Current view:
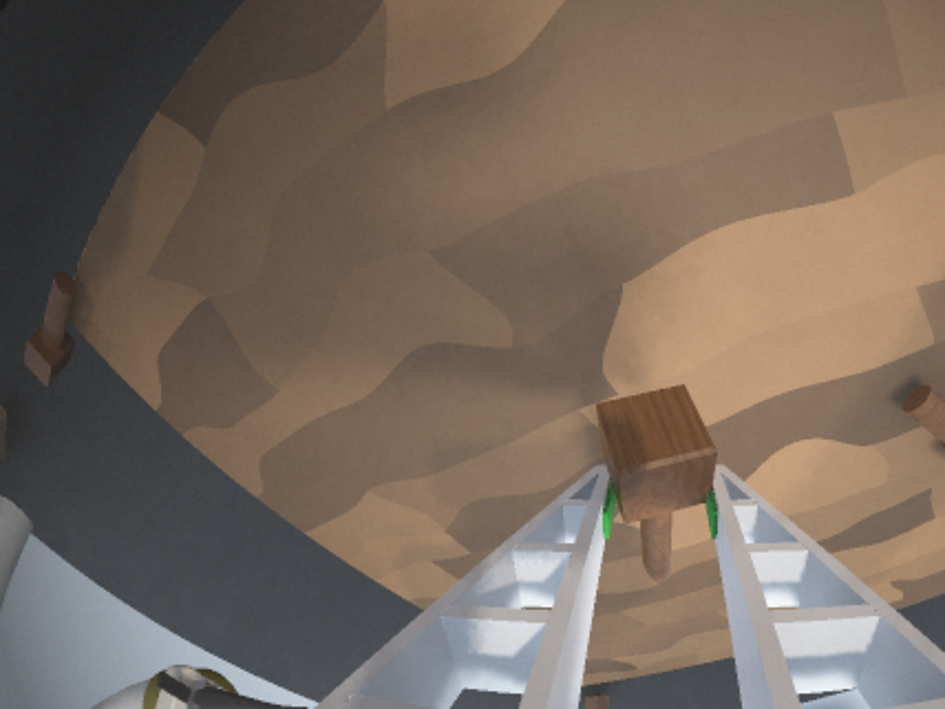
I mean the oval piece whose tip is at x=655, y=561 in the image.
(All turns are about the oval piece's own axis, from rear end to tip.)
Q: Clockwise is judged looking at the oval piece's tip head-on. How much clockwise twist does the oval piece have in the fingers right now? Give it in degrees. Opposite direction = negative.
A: 17
